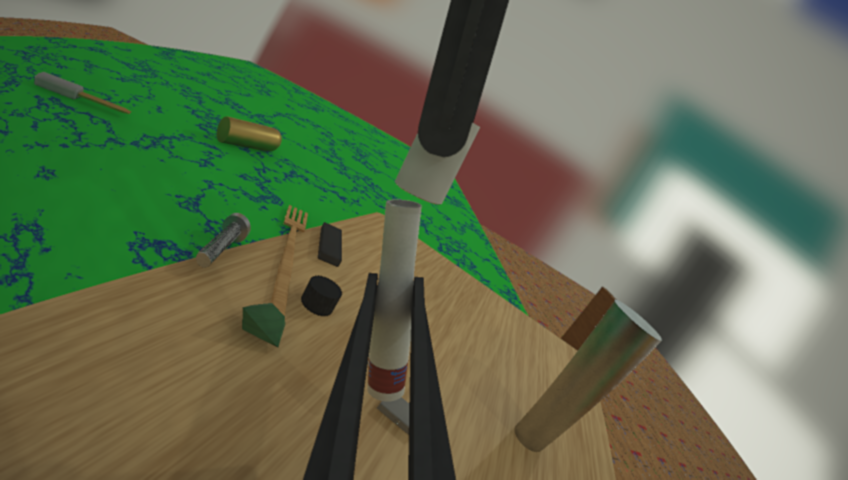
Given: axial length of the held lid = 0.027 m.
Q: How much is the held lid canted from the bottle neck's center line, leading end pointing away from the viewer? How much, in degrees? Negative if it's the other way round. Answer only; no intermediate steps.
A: 1
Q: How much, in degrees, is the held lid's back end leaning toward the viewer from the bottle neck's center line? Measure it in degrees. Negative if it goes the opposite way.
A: 1
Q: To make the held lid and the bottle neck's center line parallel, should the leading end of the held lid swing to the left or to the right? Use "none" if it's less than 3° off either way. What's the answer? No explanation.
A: Right
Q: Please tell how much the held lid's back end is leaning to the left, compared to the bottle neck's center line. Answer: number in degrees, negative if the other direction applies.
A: -19
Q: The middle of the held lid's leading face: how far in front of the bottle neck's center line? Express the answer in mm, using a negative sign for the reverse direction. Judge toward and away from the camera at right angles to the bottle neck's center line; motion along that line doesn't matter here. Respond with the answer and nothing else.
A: 1.7
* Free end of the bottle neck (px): (403, 203)
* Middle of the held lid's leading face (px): (418, 192)
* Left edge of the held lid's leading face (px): (394, 181)
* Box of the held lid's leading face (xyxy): [394, 181, 441, 204]
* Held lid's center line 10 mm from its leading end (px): (432, 164)
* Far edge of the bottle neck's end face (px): (404, 199)
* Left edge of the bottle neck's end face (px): (386, 201)
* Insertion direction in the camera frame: [-0.11, 0.95, 0.29]
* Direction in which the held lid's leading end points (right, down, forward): [-0.43, 0.86, 0.29]
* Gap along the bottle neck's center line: 4.2 mm
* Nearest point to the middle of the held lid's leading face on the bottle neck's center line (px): (405, 190)
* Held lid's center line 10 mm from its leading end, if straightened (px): (421, 161)
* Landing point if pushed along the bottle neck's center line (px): (416, 205)
